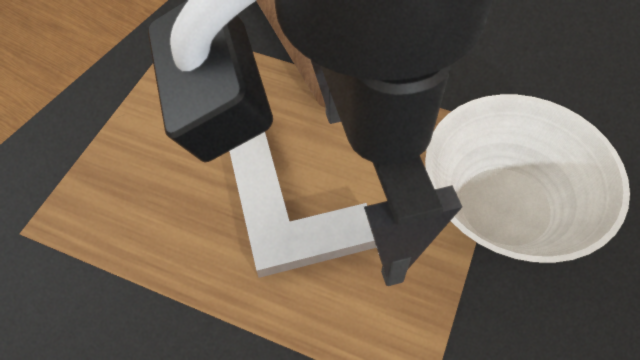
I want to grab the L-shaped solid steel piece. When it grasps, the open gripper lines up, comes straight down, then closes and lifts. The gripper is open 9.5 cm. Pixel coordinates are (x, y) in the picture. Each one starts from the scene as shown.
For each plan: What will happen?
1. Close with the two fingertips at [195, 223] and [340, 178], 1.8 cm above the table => The fingers miss it, and close on air.
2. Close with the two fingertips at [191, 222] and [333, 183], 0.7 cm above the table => It's held firmly, and lifts cleanly.
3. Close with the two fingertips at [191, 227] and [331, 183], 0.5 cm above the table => It's held firmly, and lifts cleanly.
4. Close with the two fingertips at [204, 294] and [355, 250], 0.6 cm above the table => A finger hits the L-shaped solid steel piece on the way in.
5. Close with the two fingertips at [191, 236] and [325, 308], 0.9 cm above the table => It slips out as the fingers close.
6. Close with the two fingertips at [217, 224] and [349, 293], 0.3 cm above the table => It slips out as the fingers close.
